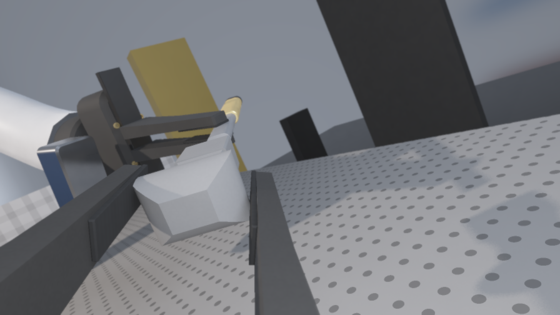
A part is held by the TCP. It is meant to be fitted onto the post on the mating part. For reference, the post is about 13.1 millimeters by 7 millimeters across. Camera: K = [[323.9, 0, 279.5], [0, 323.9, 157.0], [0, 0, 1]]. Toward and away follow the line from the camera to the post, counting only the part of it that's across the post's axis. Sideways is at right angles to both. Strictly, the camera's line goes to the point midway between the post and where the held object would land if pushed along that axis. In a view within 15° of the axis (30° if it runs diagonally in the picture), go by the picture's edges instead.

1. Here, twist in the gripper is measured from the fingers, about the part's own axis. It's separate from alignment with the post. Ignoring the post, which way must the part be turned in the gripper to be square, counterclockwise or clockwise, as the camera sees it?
It must be turned clockwise in the gripper.
